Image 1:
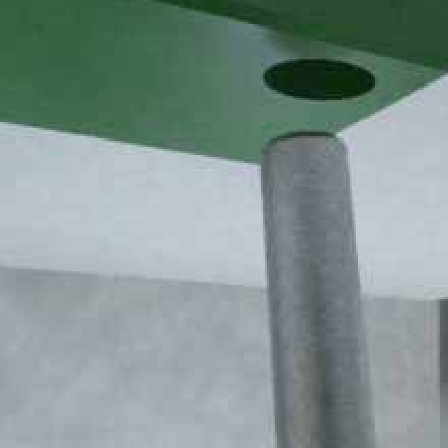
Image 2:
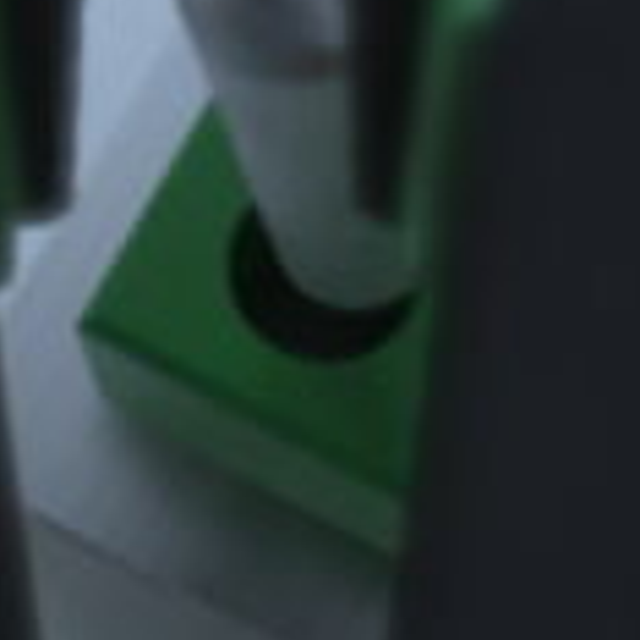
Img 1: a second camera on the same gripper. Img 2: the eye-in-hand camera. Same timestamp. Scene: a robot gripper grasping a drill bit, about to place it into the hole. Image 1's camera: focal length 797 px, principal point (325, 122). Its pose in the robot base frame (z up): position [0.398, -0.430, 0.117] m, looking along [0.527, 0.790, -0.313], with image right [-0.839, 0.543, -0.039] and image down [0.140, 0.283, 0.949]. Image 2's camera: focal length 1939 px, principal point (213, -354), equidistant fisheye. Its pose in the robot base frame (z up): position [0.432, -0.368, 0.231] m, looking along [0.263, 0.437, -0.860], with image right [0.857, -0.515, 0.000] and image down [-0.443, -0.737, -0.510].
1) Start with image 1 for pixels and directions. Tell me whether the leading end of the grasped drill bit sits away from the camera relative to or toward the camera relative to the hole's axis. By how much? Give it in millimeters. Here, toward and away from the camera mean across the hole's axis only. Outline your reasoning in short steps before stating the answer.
Image 1: leading end at (302, 142), hole at (319, 80)
Image 2: leading end at (357, 232), hole at (325, 265)
Let g be the gap along the axis, d the offset away from image 1's camera, and s the offset to the right in image 1
s ≈ -1.9 mm
In image 1 it looks 8.6 mm out along the axis: 0.93 g + 0.36 d = 8.6
In image 2 it looks 3.0 mm out along the axis: 0.22 g + 0.96 d - 0.18 s = 3.0
Solving: g = 9.0 mm, d = 0.7 mm
Final answer: away, 0.7 mm
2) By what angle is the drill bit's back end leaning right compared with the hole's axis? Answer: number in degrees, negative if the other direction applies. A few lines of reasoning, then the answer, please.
Leading end at (302, 142)
30 mm back along its center line: (320, 368)
If it were straight, that would be at (291, 369)
The difference has a component of 28.9 px right
At about 7.92 px/mm, that's 28.9 / 7.92 = 3.6 mm
Its back end leans asin(3.6 / 30) = 7° that way, so its leading end points left
Final answer: +7
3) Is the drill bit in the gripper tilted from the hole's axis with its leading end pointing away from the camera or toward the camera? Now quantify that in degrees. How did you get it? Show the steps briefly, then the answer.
If it were straight, the drill bit would be seen about 73° from end-on
It's seen about 73° from end-on
Its back end leans 73 - 73 = 0°
Final answer: 0 deg
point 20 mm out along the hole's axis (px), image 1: (312, 221)
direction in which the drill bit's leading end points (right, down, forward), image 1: [-0.08, -0.94, 0.32]
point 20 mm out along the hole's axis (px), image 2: (340, 204)
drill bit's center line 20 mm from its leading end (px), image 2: (341, 164)
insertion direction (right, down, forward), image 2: [0.00, 0.51, 0.86]
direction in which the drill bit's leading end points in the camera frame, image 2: [0.12, 0.50, 0.86]
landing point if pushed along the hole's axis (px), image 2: (349, 258)
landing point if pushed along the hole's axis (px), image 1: (305, 82)
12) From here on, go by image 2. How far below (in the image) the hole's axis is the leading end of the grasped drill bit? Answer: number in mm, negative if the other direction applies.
-0.5
